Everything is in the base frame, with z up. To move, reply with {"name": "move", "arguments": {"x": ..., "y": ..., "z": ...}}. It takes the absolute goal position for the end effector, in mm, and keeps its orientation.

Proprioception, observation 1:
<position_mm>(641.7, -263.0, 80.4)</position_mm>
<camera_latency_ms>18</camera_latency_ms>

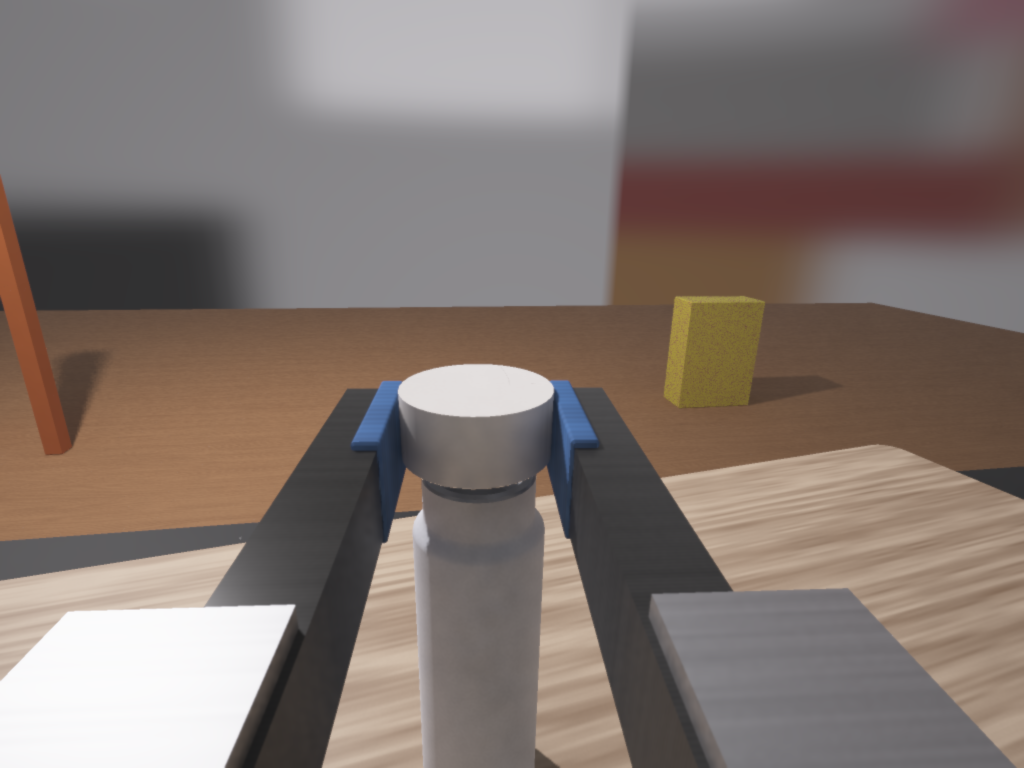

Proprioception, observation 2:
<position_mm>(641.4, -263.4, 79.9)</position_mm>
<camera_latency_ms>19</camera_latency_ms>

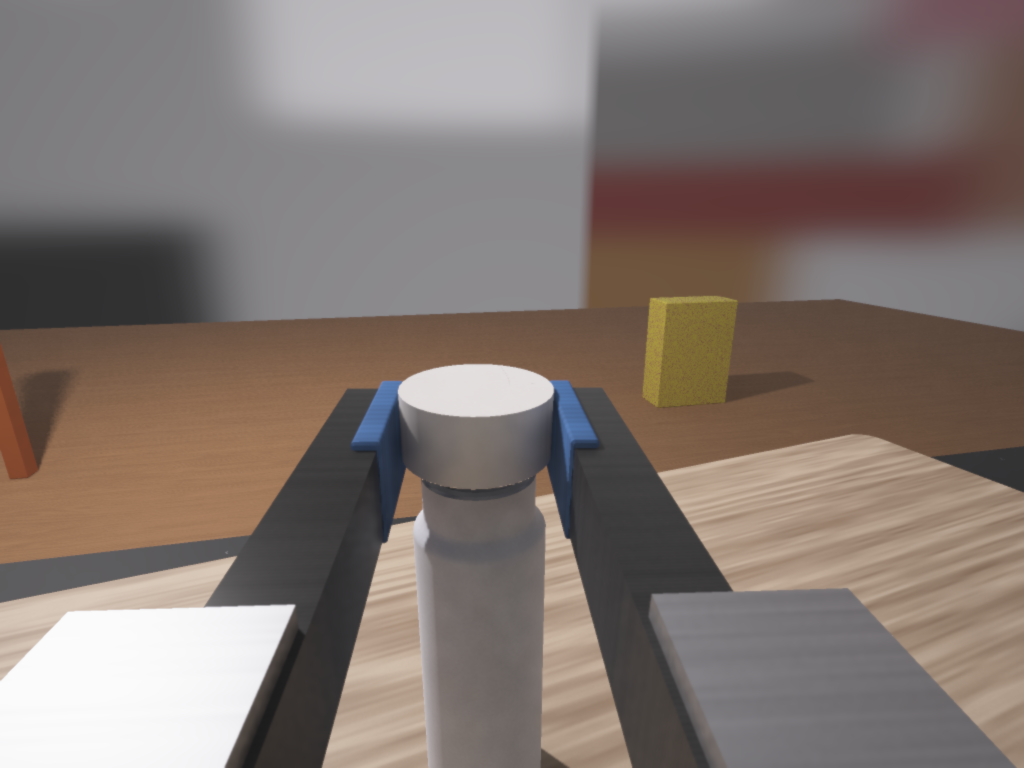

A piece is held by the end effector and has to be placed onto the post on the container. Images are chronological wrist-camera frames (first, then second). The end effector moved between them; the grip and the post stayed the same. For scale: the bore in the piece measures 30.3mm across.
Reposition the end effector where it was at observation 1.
{"name": "move", "arguments": {"x": 641.7, "y": -263.0, "z": 80.4}}

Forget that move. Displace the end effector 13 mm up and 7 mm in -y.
{"name": "move", "arguments": {"x": 641.4, "y": -270.4, "z": 92.9}}
